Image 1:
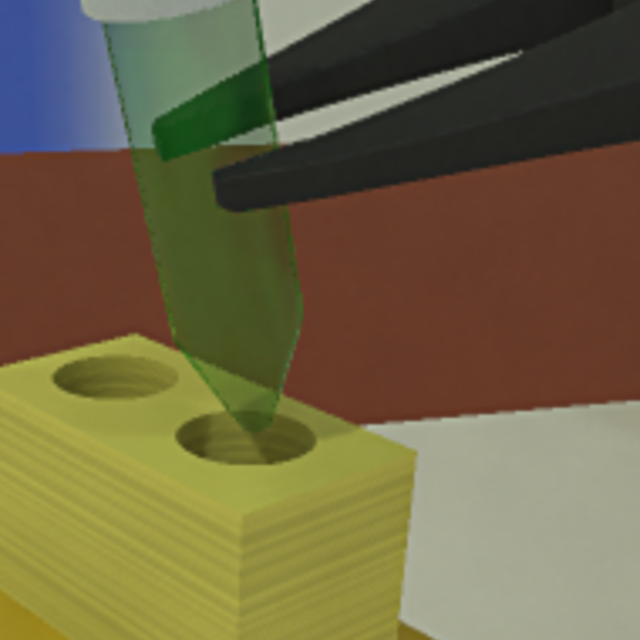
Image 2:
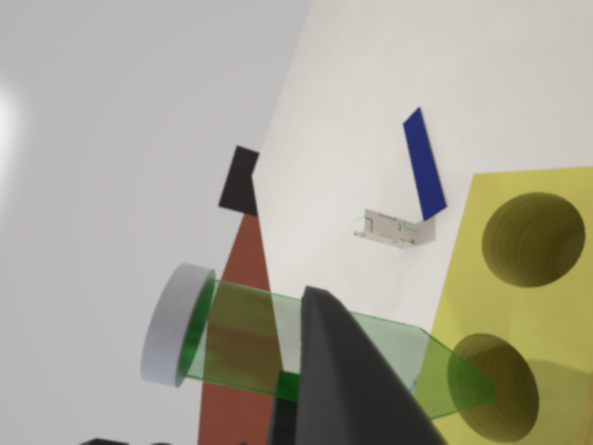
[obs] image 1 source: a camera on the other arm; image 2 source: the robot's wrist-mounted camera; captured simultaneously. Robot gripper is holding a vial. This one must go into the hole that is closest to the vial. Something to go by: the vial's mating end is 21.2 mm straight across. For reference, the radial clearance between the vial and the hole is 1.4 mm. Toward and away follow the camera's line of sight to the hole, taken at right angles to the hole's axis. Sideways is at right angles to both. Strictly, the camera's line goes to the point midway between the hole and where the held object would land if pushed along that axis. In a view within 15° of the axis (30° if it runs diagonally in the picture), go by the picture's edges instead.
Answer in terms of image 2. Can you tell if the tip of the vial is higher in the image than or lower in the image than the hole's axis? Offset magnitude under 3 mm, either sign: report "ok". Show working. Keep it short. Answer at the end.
Tip at (487, 389), hole at (486, 384)
Gap along the axis ≈ 2.0 mm
Pushed straight in, it lands at (493, 390)
Its miss has a component of 5.6 px down in the image
Scale that way ≈ 4.68 px/mm
Offset = 5.6 / 4.68 = 1.2 mm
Final answer: ok
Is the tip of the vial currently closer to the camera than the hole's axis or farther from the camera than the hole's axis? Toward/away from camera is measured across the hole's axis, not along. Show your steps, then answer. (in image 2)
Image 2: tip at (487, 389), hole at (486, 384)
Image 1: tip at (256, 423), hole at (246, 436)
Let g be the gap along the axis, d the offset away from image 2's camera, and s the offset downward in image 2
s ≈ 1.2 mm
In image 2 it looks 0.0 mm out along the axis: 0.61 g + 0.79 d - 0.01 s = 0.0
In image 1 it looks 2.3 mm out along the axis: 0.92 g - 0.36 d - 0.13 s = 2.3
Solving: g = 2.1 mm, d = -1.6 mm
Final answer: closer
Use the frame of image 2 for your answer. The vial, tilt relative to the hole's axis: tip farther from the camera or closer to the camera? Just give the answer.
closer
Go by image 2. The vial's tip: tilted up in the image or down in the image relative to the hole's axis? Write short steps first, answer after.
Tip at (487, 389)
50 mm back along its center line: (284, 344)
If it were straight, that would be at (296, 372)
The difference has a component of 28.8 px up in the image
At about 5.27 px/mm, that's 28.8 / 5.27 = 5.5 mm
Its rear end leans asin(5.5 / 50) = 6° that way, so its tip points down in the image
Final answer: down
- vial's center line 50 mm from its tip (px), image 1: (202, 133)
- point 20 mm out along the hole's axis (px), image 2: (423, 378)
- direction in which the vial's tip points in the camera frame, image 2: [0.97, 0.24, 0.06]
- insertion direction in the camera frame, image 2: [0.91, 0.24, 0.33]
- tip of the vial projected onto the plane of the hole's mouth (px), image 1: (255, 434)
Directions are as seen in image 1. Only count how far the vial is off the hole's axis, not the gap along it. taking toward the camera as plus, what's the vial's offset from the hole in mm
-1.1 mm
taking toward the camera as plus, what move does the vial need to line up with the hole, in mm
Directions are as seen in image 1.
+1.1 mm
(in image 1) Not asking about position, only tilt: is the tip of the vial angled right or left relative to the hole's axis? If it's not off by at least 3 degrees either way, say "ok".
right
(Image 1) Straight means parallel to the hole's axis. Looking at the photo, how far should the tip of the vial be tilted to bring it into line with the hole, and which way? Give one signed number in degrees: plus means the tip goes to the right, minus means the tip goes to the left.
-11°
